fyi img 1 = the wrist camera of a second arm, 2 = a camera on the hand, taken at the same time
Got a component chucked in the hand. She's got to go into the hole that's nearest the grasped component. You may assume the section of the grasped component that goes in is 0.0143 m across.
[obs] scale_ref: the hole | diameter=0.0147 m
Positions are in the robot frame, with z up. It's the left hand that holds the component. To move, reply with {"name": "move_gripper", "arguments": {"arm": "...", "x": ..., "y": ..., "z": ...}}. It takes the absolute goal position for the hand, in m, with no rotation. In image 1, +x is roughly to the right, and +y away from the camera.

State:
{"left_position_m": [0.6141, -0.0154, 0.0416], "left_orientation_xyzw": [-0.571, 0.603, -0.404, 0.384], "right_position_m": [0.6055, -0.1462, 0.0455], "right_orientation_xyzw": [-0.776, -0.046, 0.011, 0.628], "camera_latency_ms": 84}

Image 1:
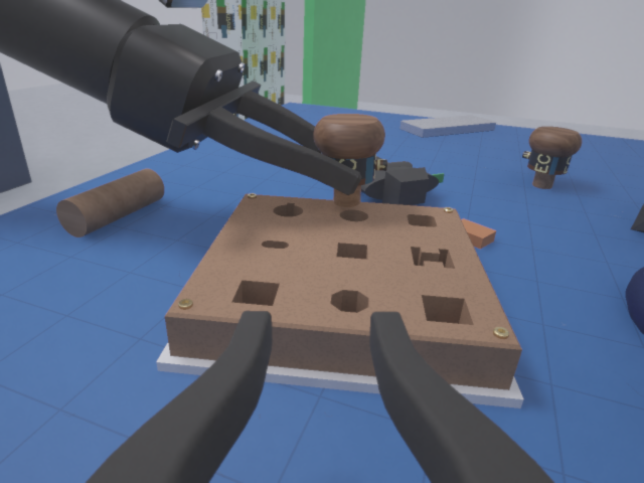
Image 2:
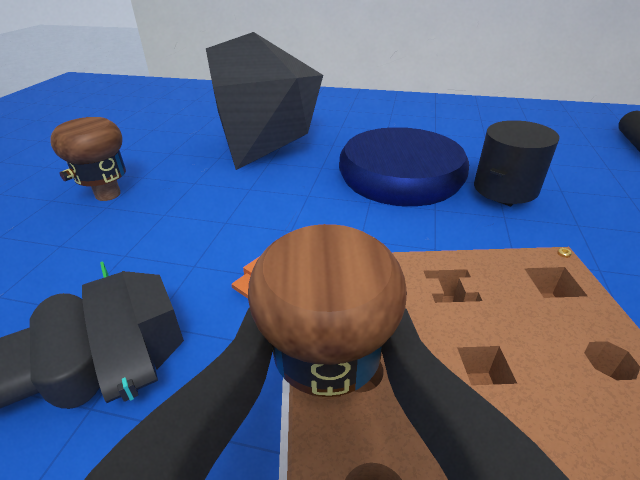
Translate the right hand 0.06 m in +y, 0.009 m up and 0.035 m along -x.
{"name": "move_gripper", "arguments": {"arm": "right", "x": 0.5705, "y": -0.0862, "z": 0.0545}}
